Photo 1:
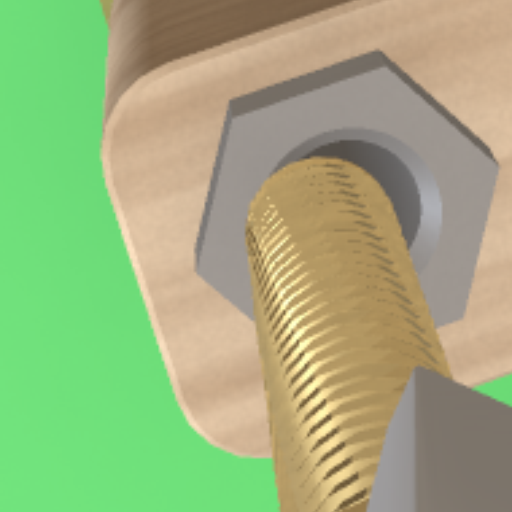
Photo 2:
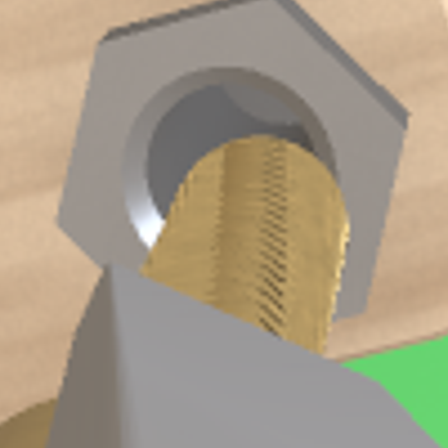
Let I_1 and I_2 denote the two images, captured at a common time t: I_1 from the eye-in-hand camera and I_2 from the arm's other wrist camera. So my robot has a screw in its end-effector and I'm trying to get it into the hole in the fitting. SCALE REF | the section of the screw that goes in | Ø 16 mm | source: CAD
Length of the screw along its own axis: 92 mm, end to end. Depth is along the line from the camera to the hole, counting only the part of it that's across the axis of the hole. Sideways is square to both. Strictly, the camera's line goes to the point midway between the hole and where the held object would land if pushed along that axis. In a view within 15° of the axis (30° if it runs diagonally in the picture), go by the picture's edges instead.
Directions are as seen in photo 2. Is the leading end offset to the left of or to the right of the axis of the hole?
Right

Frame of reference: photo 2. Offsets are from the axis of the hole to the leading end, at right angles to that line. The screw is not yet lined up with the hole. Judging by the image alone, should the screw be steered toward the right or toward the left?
Toward the left

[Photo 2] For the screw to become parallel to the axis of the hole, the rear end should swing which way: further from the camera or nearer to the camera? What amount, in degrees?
0°

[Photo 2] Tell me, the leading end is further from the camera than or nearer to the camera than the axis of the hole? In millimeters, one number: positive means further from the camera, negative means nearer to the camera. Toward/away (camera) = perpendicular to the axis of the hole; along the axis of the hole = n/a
0.4

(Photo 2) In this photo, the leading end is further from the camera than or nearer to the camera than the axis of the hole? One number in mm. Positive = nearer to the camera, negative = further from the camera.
-0.4
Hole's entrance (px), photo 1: (349, 219)
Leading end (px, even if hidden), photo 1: (319, 227)
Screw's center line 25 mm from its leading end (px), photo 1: (343, 328)
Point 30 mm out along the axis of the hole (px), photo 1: (383, 338)
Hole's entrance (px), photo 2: (228, 177)
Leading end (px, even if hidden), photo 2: (262, 221)
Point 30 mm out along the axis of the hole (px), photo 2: (185, 276)
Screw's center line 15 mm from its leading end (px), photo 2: (244, 273)
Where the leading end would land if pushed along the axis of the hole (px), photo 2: (270, 200)
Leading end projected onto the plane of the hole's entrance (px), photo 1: (313, 203)

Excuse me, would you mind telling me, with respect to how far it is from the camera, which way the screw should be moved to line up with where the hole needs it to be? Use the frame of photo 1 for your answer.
Farther from the camera

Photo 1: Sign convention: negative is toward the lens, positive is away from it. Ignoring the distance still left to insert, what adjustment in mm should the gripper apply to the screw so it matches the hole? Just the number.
2.9
